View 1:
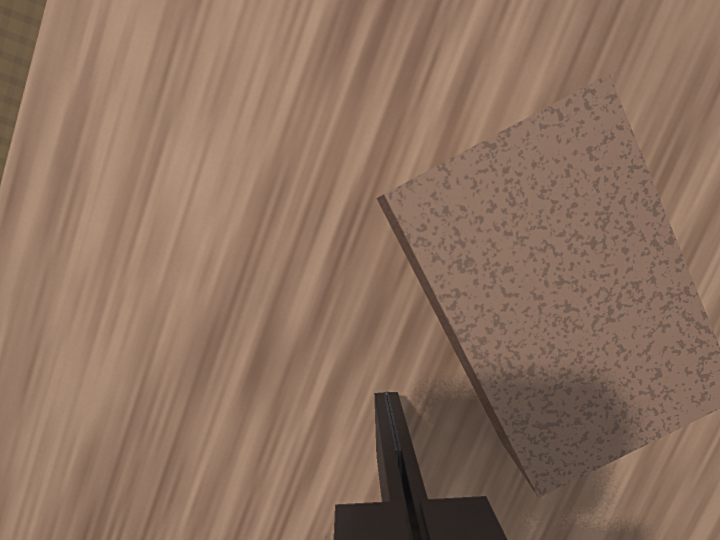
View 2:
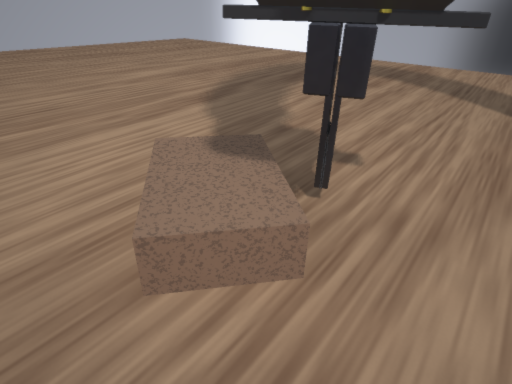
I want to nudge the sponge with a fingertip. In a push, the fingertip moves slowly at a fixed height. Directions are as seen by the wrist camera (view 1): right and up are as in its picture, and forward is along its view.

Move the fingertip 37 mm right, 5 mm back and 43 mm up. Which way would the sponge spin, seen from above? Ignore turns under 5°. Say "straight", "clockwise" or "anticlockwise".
clockwise

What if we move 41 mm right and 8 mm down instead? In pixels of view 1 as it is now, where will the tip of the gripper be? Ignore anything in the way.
(510, 445)
